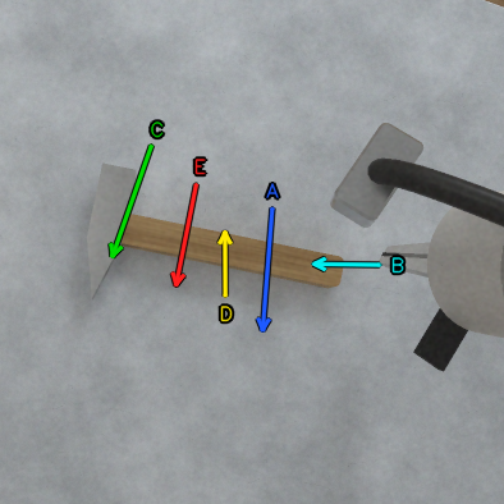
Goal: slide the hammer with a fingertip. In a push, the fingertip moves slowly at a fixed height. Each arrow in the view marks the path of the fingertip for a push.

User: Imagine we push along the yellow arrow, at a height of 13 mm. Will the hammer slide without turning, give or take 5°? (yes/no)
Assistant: no
